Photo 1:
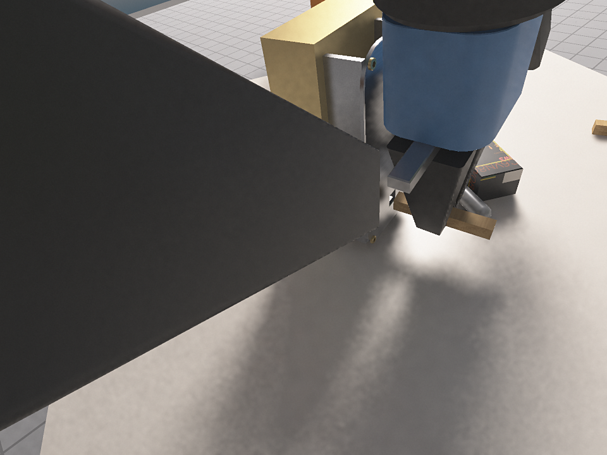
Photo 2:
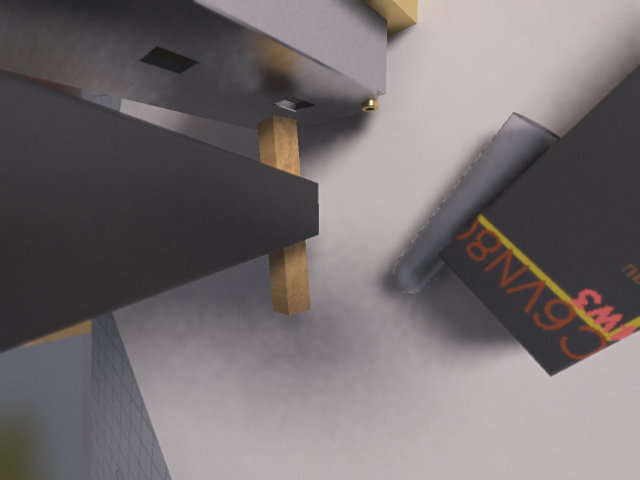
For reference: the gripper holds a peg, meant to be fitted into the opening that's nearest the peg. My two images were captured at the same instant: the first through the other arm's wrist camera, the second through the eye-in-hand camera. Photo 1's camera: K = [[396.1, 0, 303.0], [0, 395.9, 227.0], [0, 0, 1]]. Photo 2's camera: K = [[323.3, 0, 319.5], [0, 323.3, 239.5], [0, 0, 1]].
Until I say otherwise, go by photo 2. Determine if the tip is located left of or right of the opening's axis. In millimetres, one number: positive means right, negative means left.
-5
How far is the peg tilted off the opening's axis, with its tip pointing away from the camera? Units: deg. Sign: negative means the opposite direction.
1
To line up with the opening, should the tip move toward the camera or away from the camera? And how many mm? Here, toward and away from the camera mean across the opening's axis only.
1 mm toward
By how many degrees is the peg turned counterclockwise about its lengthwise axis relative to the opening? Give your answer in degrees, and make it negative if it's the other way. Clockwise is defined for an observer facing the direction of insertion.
6
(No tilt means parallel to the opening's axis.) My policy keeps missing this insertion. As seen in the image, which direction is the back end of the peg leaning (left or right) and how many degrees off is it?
Right, 4 degrees
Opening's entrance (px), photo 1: (392, 197)
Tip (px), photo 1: (396, 200)
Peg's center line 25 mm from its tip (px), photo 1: (440, 213)
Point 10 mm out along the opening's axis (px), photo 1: (408, 202)
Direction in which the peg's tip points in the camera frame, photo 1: [-0.85, -0.32, 0.42]
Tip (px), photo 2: (276, 121)
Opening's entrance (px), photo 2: (294, 104)
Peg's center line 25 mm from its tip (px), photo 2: (284, 213)
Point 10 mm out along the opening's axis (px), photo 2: (294, 142)
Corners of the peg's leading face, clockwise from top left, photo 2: (257, 123), (272, 115), (296, 119), (280, 127)
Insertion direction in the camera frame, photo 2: [0.01, -1.00, -0.08]
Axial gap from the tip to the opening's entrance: 4 mm
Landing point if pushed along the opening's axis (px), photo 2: (276, 105)
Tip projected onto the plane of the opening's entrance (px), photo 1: (389, 198)
